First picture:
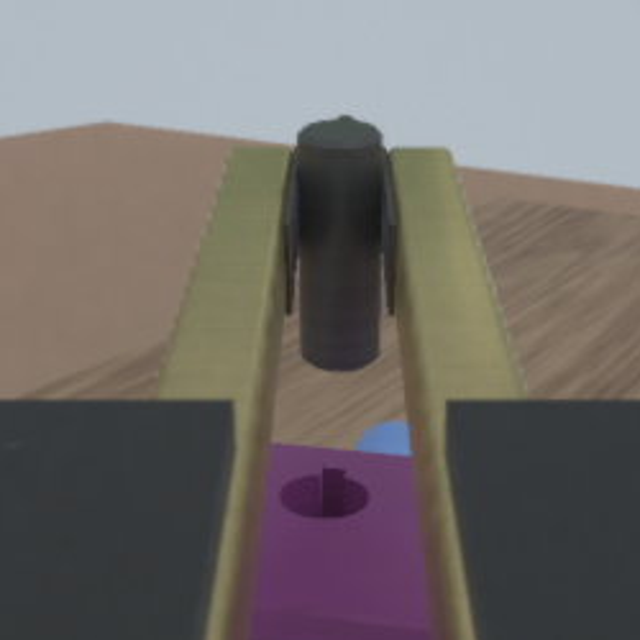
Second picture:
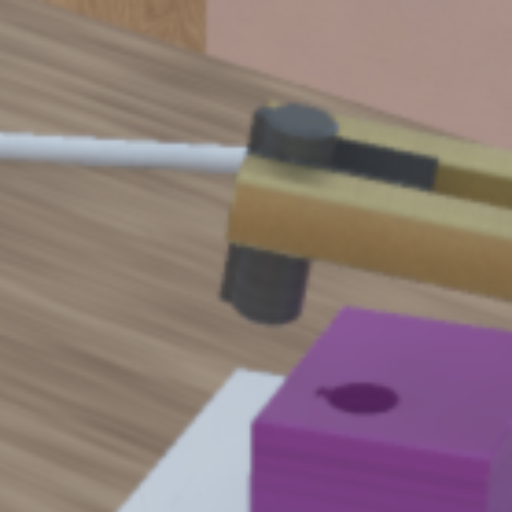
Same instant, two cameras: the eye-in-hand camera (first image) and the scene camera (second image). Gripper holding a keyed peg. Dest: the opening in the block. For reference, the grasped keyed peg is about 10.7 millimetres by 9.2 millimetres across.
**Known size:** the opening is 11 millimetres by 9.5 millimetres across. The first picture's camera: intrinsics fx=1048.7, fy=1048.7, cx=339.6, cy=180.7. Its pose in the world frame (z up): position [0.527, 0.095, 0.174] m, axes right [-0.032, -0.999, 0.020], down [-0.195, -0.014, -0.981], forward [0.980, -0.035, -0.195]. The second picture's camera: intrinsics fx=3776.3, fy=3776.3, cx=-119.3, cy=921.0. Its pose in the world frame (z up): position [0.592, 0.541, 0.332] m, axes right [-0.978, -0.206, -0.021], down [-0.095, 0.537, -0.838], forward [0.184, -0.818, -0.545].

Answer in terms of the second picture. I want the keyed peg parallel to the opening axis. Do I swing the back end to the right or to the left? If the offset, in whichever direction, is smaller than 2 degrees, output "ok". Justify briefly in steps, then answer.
Bottom at (265, 311)
20 mm back along its center line: (293, 168)
If it were straight, that would be at (270, 164)
The difference has a component of 22.6 px to the right
At about 7.97 px/mm, that's 22.6 / 7.97 = 2.8 mm
Its back end leans asin(2.8 / 20) = 8° that way, so its bottom points to the left
Final answer: Left
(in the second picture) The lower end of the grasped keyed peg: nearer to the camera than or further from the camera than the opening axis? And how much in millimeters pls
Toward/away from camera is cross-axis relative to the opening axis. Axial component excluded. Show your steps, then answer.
The second picture: bottom at (265, 311), opening at (363, 398)
The first picture: bottom at (340, 355), opening at (324, 495)
Let g be the gap along the axis, d the offset away from the second picture's camera, and s the offset to the right in the second picture
s ≈ -13.0 mm
In the second picture it looks 10.7 mm out along the axis: 0.91 g + 0.42 d + 0.01 s = 10.7
In the first picture it looks 1.5 mm across the axis (right is positive): 0.99 d + 0.12 s = 1.5
Solving: g = 10.5 mm, d = 3.1 mm
Final answer: Further, 3.1 mm
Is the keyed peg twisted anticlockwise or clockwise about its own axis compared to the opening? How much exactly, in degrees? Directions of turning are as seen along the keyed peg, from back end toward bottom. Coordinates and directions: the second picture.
Anticlockwise, 4 degrees
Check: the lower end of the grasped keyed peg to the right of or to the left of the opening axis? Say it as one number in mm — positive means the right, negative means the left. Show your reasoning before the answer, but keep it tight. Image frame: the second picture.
Bottom at (265, 311), opening at (363, 398)
Gap along the axis ≈ 10.5 mm
Pushed straight in, it lands at (262, 385)
Its miss has a component of 100.9 px to the left
Scale that way ≈ 7.74 px/mm
Offset = 100.9 / 7.74 = 13.0 mm
Final answer: -13.0
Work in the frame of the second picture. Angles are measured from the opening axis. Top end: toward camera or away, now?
toward
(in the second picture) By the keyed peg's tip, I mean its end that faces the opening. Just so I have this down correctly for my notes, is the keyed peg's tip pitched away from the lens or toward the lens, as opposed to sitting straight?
Away
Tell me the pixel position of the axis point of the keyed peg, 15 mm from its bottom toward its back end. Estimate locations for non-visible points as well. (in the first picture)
(340, 234)
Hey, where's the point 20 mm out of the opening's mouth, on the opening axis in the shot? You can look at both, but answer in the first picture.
(327, 312)
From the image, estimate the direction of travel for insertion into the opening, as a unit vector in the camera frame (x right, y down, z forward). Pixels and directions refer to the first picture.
[-0.02, 0.98, 0.19]
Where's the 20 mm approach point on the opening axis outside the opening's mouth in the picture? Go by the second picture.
(370, 254)
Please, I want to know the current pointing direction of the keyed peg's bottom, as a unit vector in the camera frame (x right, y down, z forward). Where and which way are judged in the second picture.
[-0.12, 0.80, 0.59]
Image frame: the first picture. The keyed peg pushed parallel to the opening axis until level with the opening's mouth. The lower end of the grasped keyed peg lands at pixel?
(338, 440)
